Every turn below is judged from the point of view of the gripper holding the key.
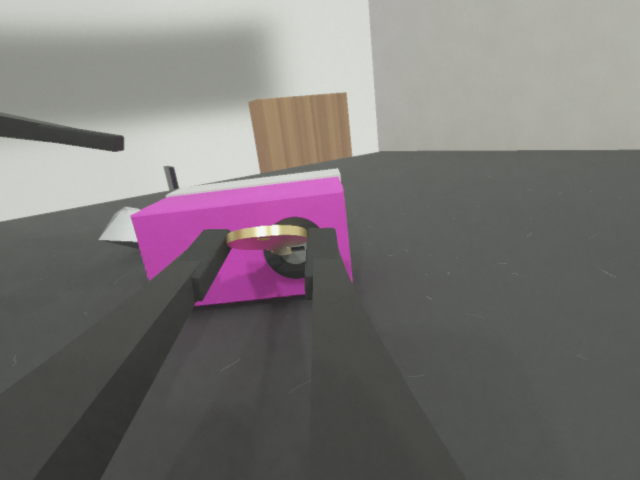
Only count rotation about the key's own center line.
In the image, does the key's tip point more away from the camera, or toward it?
Away
